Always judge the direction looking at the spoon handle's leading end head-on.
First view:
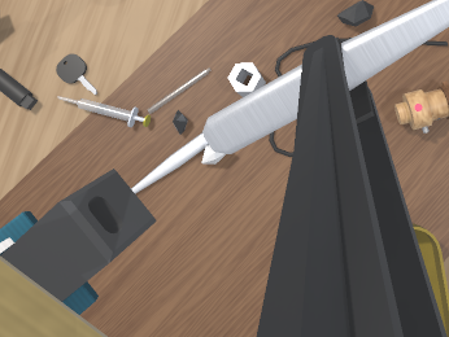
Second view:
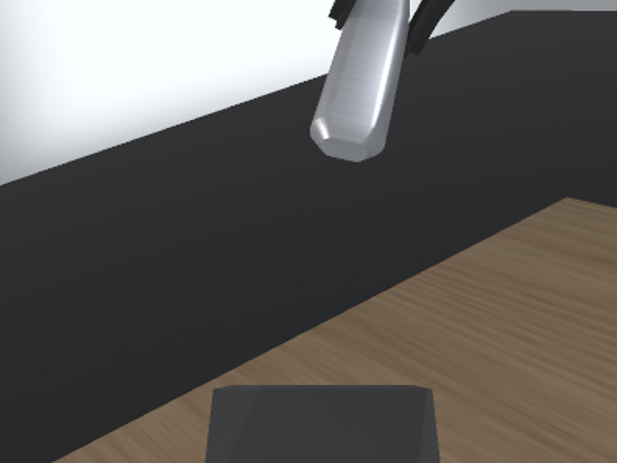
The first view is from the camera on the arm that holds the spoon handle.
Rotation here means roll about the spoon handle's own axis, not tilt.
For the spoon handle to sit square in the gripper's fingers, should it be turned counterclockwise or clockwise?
Clockwise

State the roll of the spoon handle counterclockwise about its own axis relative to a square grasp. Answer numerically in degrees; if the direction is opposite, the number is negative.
14.0
